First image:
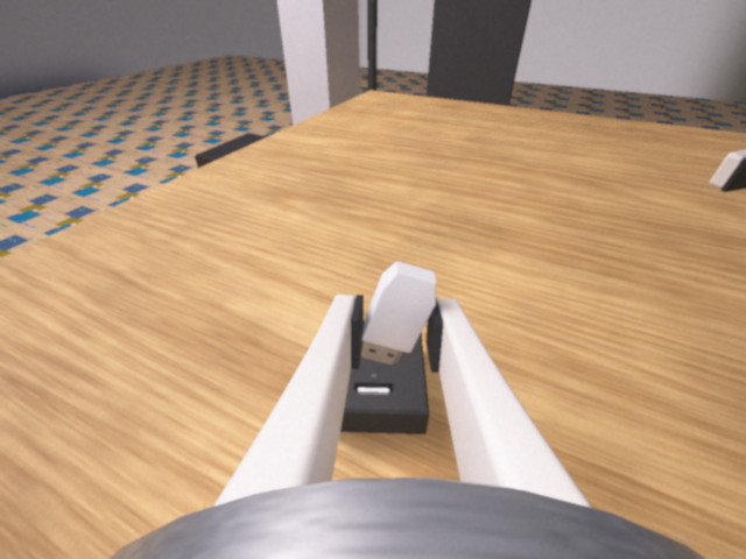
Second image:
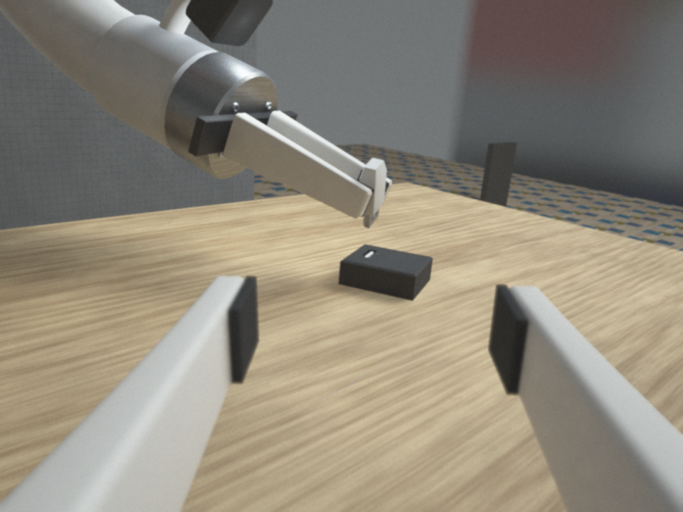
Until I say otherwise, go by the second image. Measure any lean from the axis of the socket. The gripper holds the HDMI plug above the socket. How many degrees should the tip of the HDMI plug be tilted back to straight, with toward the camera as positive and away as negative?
+18°

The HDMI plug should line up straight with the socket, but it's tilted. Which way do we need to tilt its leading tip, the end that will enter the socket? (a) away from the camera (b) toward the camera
b

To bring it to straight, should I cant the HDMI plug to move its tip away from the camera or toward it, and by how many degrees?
Tip toward the camera, 18°

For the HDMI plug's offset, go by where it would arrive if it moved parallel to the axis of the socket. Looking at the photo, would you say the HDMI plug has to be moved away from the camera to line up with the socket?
Yes

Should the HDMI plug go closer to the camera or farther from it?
Farther

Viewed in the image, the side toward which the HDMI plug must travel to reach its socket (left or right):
Right
